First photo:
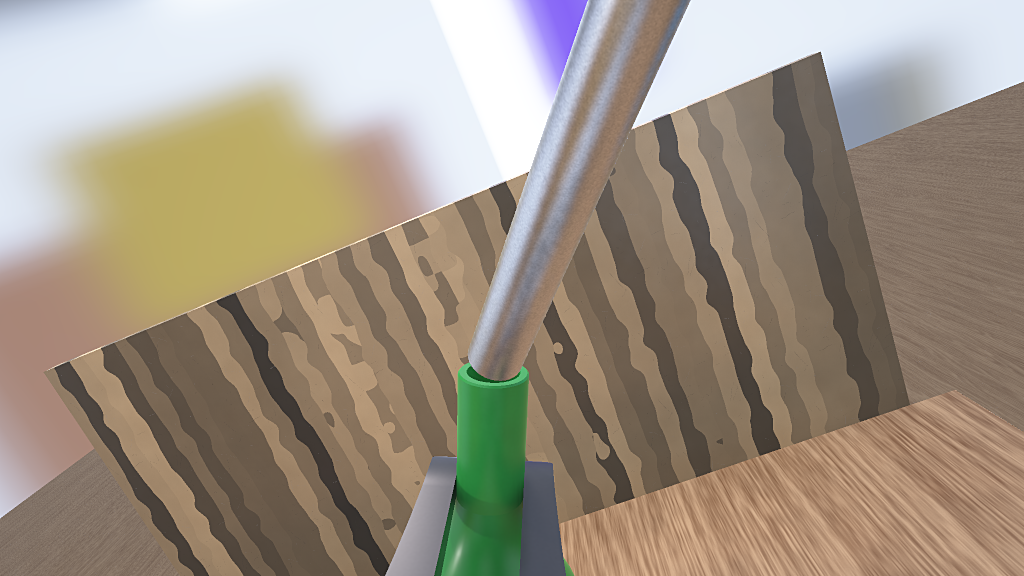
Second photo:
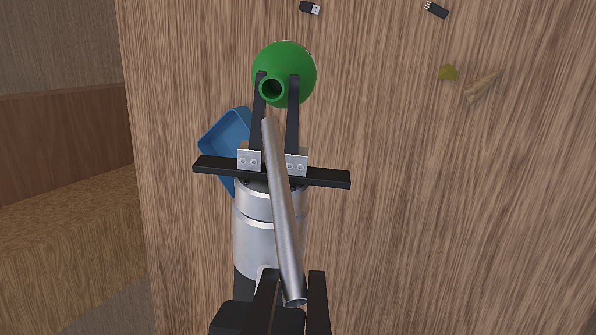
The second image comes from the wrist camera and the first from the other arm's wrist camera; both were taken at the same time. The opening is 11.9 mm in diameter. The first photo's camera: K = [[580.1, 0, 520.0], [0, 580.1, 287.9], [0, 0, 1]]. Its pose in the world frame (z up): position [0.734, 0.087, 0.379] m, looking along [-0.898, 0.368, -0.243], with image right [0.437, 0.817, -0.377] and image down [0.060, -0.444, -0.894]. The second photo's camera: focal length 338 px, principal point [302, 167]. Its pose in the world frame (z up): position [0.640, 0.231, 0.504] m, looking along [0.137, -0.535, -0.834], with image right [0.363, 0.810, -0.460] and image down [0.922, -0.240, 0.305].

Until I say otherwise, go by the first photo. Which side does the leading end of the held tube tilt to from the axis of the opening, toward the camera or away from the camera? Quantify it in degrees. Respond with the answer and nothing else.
Away, 30 degrees
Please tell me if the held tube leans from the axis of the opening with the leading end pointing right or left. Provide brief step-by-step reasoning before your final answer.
Leading end at [495, 357]
50 mm back along its center line: [589, 121]
If it were straight, that would be at [503, 71]
The difference has a component of 76.5 px right
At about 6.86 px/mm, that's 76.5 / 6.86 = 11.2 mm
Its tail end leans asin(11.2 / 50) = 13° that way, so its leading end points left
Answer: Left
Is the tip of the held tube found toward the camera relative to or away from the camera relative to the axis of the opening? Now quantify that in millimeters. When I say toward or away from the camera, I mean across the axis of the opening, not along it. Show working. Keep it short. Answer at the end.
Leading end at [495, 357], opening at [493, 371]
Gap along the axis ≈ 10.6 mm
Pushed straight in, it lands at [493, 409]
Its miss has a component of 37.2 px toward the camera
Scale that way ≈ 2.09 px/mm
Offset = 37.2 / 2.09 = 17.8 mm
Answer: Toward, 17.8 mm
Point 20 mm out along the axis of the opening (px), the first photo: [496, 283]
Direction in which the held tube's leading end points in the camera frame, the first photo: [-0.27, 0.68, 0.68]
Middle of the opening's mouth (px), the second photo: [271, 88]
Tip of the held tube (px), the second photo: [269, 123]
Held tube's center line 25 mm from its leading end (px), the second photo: [274, 155]
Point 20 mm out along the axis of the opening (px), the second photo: [266, 94]
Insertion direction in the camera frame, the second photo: [0.05, -0.37, 0.93]
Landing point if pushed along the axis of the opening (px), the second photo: [272, 118]
